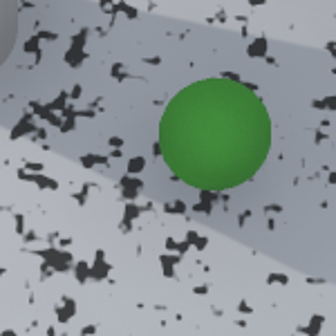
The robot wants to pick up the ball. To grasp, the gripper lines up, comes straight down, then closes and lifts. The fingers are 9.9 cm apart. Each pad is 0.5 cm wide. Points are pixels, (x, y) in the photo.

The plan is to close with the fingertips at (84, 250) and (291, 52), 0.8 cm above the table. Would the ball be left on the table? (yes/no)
no
